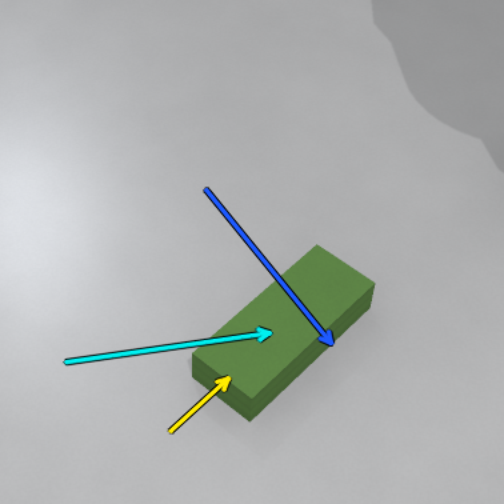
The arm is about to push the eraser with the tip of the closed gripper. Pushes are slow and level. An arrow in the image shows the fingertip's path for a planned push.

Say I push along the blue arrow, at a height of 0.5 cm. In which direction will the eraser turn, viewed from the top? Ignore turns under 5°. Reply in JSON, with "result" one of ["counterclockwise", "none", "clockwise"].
{"result": "clockwise"}
